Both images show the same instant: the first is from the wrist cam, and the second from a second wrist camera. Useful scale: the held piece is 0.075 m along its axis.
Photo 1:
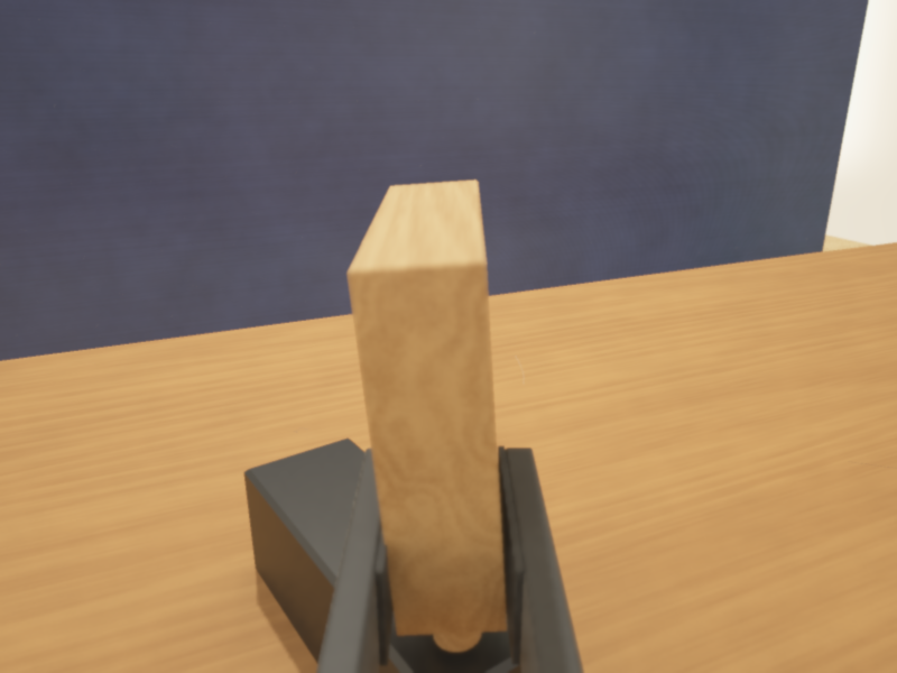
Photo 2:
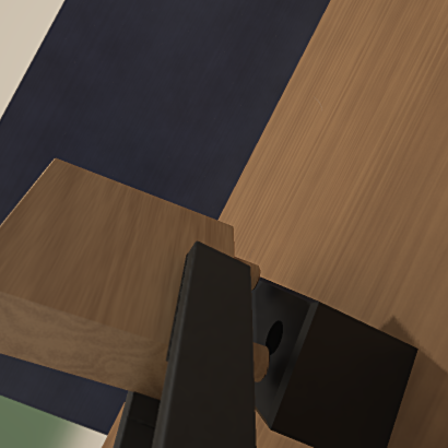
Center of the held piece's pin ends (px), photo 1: (458, 571)
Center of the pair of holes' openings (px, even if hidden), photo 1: (425, 567)
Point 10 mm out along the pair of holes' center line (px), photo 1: (424, 528)
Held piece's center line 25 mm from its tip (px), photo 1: (449, 469)
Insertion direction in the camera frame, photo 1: [0.00, 0.94, 0.34]
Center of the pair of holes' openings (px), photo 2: (255, 323)
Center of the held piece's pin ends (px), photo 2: (258, 316)
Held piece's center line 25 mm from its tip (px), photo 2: (181, 290)
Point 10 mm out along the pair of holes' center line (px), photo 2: (228, 311)
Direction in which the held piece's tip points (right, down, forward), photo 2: [0.91, 0.38, 0.19]
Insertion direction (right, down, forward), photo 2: [0.87, 0.46, 0.17]
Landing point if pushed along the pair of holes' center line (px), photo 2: (268, 320)
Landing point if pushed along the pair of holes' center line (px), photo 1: (458, 583)
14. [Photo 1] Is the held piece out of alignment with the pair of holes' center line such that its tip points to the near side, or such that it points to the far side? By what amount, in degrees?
3 degrees to the far side
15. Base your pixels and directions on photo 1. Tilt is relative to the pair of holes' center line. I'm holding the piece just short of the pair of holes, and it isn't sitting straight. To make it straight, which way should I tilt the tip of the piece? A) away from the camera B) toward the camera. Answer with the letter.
B
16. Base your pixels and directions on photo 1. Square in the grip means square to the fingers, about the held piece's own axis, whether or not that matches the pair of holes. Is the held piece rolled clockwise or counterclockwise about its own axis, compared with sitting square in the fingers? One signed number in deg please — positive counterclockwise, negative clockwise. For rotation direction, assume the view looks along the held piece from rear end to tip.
-1
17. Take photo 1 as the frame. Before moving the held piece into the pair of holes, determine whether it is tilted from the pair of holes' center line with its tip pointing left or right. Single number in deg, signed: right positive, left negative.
4
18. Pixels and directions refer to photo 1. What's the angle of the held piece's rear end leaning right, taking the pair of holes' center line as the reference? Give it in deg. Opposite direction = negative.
-4
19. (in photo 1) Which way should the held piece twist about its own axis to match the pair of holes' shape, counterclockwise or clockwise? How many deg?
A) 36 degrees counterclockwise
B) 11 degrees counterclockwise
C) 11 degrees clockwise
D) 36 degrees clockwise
A
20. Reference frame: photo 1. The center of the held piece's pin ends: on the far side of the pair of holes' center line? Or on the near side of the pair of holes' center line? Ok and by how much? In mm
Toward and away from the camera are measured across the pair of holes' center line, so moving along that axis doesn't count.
5.3 mm to the near side
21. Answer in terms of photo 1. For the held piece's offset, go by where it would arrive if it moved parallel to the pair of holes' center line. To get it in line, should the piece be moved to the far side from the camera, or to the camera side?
To the far side from the camera, 5.3 mm.
